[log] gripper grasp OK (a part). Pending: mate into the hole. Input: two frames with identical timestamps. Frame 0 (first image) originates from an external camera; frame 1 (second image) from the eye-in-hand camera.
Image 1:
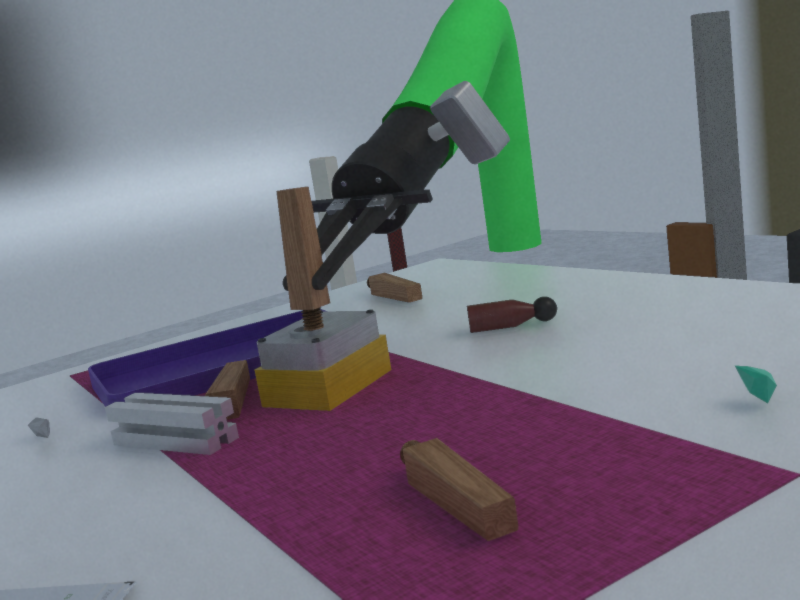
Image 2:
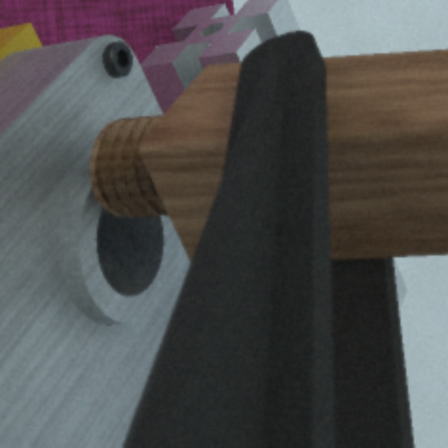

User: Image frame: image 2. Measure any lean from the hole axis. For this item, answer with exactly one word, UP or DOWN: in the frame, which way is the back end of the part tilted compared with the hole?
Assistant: DOWN

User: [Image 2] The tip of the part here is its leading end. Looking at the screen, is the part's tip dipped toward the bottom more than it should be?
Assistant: No

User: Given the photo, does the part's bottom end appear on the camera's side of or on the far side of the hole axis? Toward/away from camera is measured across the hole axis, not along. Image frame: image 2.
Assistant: Camera's side

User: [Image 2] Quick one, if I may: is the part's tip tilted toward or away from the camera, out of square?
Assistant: Away
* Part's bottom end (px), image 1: (314, 328)
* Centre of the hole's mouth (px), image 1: (304, 328)
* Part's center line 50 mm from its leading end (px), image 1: (304, 263)
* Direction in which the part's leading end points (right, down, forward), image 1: [0.13, 0.98, 0.16]
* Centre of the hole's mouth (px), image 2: (131, 239)
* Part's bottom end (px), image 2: (120, 167)
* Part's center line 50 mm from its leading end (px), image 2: (389, 151)
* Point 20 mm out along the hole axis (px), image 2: (232, 232)
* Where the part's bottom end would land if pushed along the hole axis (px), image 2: (114, 168)
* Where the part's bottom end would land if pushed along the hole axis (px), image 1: (314, 330)

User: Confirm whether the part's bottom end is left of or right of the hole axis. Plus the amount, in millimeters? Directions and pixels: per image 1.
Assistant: Right, 6.8 mm
